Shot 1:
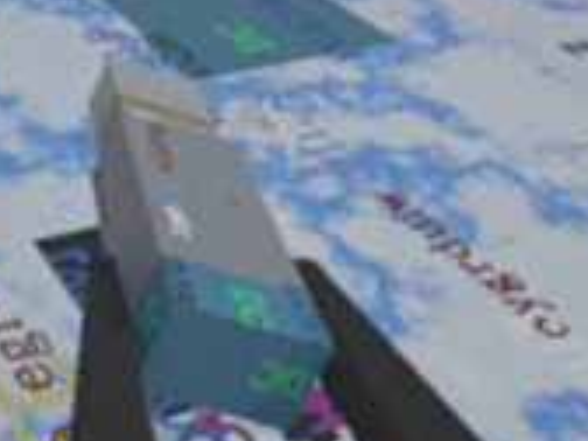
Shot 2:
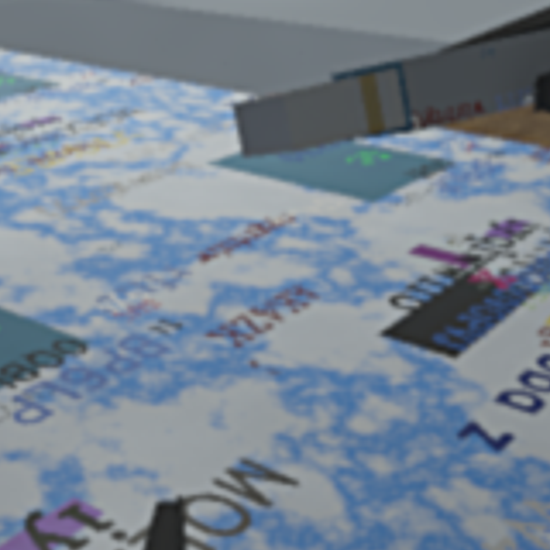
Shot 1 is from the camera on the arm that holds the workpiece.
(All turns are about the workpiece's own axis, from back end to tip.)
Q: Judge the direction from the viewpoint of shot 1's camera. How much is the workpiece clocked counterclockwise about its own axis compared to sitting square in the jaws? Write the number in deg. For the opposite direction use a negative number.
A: -18
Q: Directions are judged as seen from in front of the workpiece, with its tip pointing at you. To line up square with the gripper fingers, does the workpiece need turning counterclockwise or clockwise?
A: Clockwise
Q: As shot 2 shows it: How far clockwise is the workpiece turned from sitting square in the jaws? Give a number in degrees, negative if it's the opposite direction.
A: -18
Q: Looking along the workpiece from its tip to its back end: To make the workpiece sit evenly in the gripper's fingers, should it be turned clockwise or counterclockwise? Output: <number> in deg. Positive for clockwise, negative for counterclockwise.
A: 18
